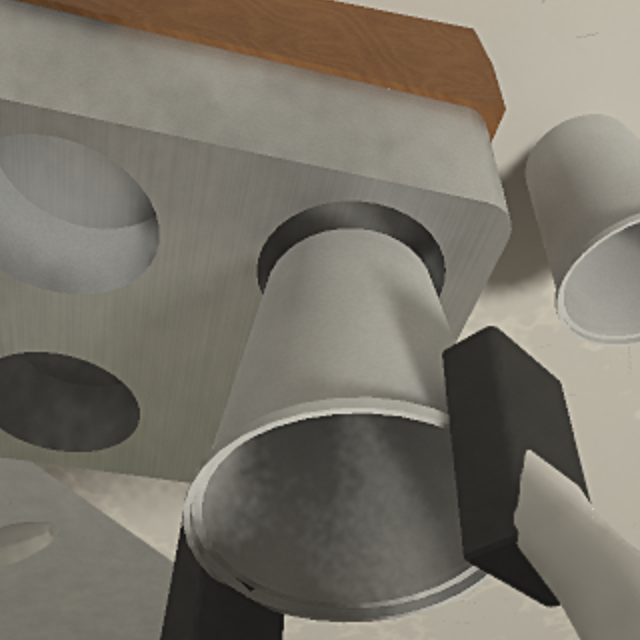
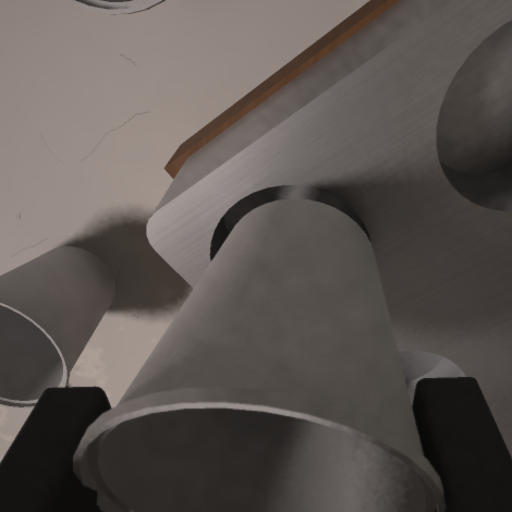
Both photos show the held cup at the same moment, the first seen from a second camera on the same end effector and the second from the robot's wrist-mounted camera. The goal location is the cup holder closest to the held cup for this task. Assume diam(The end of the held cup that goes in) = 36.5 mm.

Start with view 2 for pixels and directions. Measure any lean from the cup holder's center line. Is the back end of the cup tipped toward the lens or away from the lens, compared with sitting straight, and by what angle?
Away from the lens, 5°

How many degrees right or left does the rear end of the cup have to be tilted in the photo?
5° right.

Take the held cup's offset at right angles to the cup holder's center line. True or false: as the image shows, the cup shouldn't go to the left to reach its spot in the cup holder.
False

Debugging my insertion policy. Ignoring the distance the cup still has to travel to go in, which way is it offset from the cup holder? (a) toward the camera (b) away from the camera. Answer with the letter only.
a

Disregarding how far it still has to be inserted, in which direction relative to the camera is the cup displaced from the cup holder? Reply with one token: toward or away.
toward

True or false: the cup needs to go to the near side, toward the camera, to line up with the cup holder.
False
